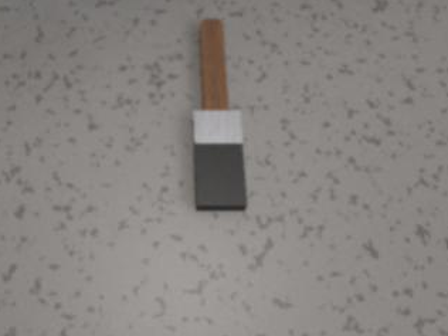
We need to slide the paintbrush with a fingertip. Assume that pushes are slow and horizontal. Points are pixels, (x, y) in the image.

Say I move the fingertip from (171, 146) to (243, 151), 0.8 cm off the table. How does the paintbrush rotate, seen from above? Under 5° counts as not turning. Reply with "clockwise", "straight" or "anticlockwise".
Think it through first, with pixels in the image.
In the image, it goes mostly right.
The center of mass is at (216, 118).
The push's line passes below the center of mass.
Pushing right, below the center of mass, turns it counterclockwise.
Answer: anticlockwise
